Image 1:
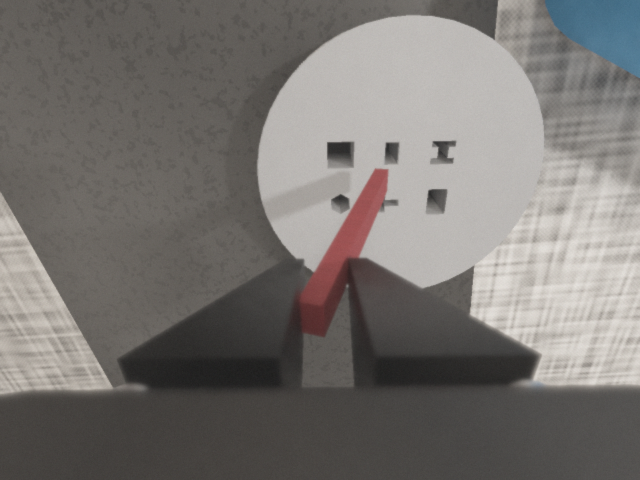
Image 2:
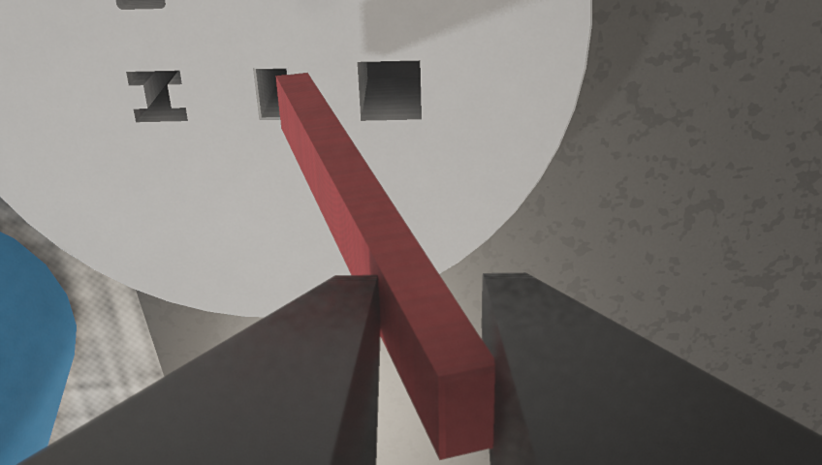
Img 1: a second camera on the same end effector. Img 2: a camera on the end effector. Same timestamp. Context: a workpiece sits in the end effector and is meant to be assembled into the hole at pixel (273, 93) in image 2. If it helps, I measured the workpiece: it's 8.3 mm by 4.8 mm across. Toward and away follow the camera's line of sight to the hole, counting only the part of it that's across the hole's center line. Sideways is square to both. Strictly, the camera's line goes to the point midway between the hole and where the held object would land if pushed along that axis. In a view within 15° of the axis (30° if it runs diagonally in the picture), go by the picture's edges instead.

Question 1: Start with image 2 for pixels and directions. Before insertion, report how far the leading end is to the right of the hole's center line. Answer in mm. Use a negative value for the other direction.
+3.3
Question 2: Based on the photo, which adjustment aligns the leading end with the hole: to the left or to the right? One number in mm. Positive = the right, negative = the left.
-3.3
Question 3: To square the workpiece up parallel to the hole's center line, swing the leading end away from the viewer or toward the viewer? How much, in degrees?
toward, 8°
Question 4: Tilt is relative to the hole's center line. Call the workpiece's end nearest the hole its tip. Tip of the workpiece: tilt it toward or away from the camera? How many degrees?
Toward, 8°
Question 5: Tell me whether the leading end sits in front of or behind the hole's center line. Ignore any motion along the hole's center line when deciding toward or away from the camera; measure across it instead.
in front
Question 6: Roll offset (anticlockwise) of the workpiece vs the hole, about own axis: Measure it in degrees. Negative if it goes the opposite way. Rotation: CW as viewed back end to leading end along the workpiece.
0
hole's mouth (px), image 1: (391, 154)
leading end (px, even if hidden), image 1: (381, 179)
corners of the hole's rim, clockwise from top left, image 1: (385, 142), (399, 142), (397, 164), (384, 165)
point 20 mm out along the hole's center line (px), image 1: (401, 170)
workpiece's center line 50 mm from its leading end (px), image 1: (347, 248)
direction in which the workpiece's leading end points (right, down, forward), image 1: [0.31, -0.47, 0.83]
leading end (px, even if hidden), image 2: (293, 99)
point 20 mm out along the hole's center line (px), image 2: (253, 139)
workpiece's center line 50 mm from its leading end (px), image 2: (379, 254)
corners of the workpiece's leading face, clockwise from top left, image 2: (278, 77), (304, 74), (308, 121), (283, 124)
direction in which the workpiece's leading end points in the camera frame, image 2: [-0.29, -0.44, 0.85]
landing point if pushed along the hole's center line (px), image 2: (305, 66)
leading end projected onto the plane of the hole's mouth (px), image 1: (375, 166)
